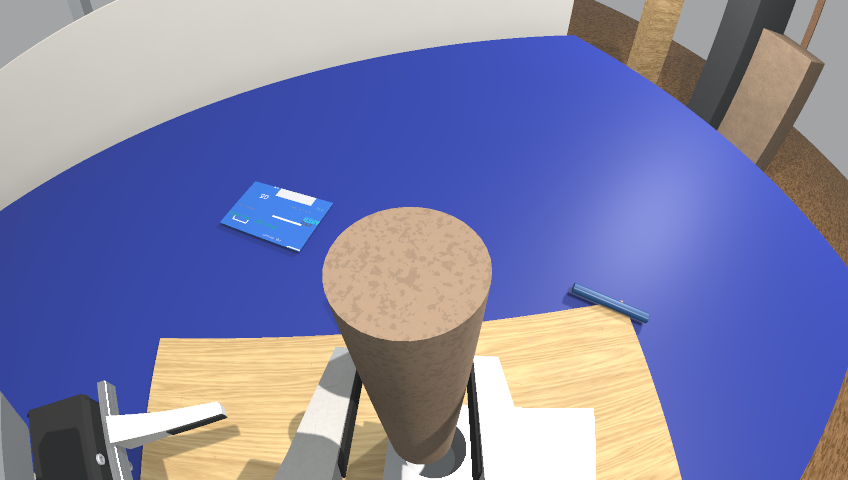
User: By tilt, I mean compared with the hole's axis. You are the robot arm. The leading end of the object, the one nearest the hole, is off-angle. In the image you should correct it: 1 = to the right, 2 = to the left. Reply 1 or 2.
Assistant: 2
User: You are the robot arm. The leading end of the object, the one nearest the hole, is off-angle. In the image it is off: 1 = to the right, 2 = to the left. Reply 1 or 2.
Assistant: 1
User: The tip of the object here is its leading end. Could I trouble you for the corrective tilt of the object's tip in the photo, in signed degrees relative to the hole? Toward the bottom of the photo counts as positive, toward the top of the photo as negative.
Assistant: -3.7°
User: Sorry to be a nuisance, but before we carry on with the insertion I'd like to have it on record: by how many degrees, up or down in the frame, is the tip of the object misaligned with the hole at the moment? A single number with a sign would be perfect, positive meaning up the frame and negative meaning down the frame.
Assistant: -3.7°
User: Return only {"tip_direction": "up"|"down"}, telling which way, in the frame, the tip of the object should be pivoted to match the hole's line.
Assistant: {"tip_direction": "up"}
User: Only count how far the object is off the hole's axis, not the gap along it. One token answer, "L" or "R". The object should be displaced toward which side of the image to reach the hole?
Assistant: R
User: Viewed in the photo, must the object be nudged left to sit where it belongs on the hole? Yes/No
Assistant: No
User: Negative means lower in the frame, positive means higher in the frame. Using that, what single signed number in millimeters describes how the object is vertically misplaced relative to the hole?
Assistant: +3.9 mm
